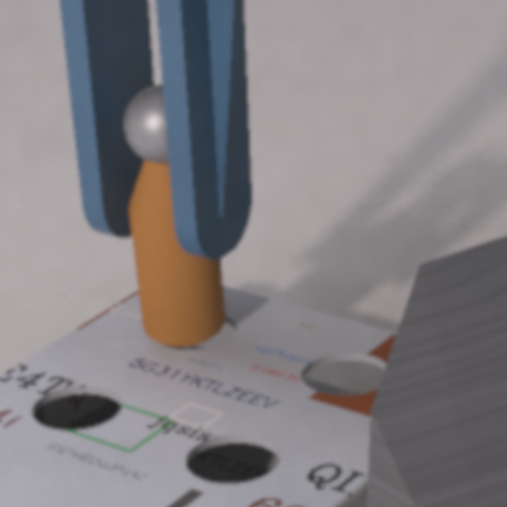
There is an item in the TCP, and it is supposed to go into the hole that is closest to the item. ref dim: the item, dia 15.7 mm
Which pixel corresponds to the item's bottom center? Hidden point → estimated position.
[184, 321]
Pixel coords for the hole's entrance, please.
[194, 329]
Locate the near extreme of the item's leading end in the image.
[186, 346]
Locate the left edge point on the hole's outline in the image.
[152, 333]
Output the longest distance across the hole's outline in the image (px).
85 px
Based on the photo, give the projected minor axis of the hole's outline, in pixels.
39 px
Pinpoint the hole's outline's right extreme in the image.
[236, 326]
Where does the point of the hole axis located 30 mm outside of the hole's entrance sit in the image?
[183, 183]
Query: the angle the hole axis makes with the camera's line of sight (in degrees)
63°
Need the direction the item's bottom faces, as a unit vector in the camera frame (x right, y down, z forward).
[0.05, 0.81, 0.59]
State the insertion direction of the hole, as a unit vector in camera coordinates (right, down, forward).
[0.05, 0.91, 0.40]
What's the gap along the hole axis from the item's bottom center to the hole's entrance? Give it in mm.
1.7 mm
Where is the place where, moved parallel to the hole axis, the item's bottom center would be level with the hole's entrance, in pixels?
[184, 329]
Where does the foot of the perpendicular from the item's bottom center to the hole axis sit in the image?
[193, 321]
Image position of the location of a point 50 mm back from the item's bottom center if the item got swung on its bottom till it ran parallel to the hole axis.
[165, 71]
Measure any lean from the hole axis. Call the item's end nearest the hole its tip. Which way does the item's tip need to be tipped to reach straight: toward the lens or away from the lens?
Toward the lens, by 12°.
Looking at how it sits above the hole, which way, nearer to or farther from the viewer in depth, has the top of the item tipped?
Toward the viewer
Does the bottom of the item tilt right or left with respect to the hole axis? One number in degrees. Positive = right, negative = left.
1
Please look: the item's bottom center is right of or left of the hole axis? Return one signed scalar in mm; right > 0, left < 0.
-1.8
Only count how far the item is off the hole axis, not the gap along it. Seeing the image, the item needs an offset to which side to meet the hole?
The right
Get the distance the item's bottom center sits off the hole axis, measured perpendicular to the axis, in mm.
1.8 mm
